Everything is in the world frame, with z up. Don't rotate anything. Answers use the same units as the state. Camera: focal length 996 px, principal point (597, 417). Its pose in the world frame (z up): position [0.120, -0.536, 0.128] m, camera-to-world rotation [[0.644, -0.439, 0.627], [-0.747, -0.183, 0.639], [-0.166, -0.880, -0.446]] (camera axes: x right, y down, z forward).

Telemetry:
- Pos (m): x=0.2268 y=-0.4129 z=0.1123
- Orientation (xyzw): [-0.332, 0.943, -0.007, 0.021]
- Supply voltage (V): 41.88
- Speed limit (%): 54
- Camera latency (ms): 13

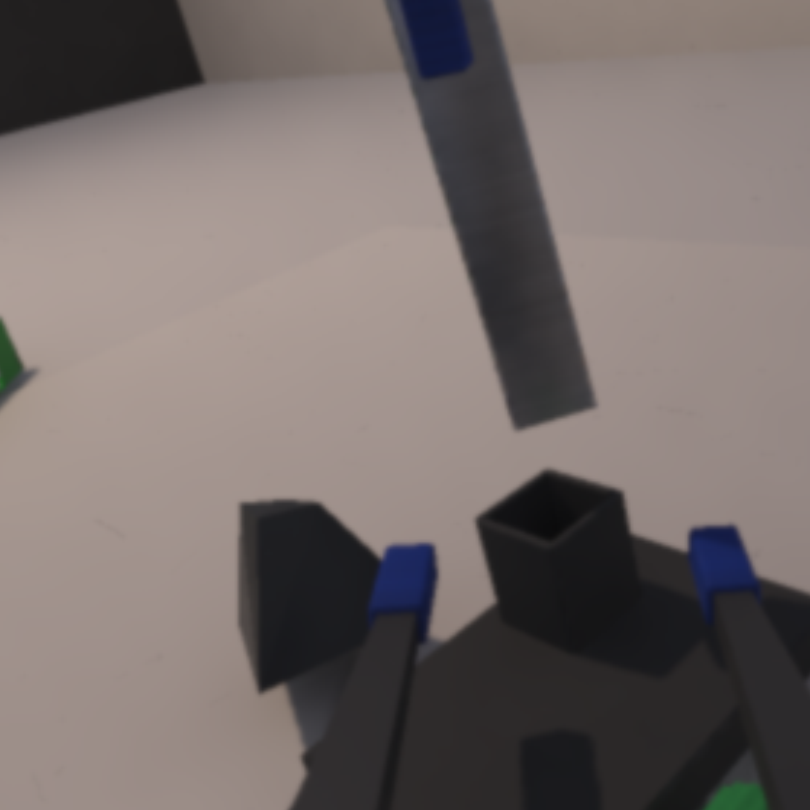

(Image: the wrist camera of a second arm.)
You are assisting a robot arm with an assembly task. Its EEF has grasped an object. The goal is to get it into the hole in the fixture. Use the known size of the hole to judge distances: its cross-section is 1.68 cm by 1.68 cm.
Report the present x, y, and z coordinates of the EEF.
x=0.2268 y=-0.4129 z=0.1123

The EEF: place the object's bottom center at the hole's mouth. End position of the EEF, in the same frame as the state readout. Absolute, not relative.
x=0.2226 y=-0.4115 z=0.0933
